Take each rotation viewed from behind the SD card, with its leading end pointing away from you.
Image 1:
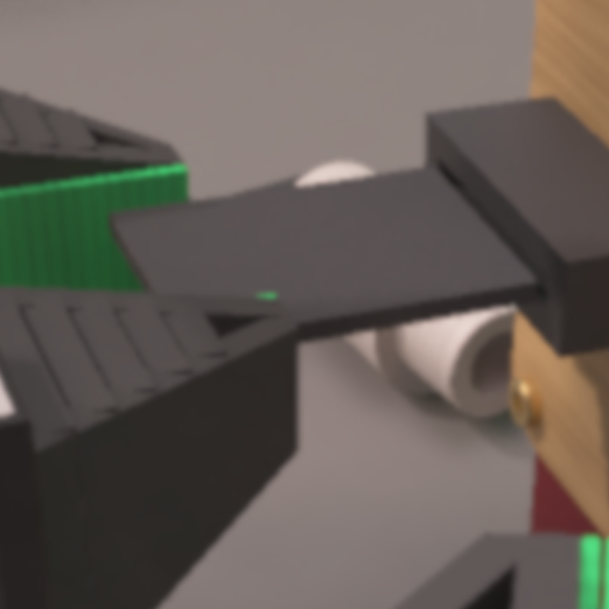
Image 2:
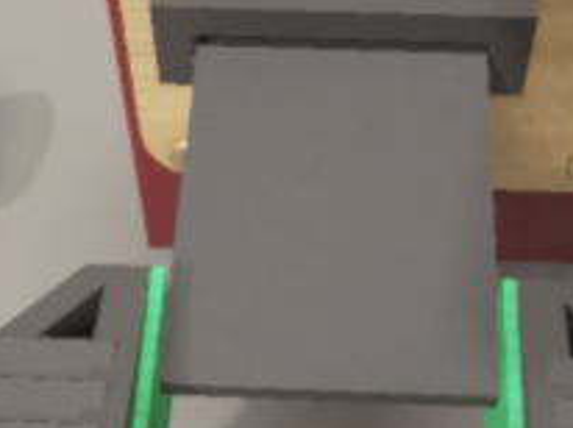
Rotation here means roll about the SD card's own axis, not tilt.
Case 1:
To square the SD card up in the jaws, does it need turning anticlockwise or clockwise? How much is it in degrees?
0 degrees
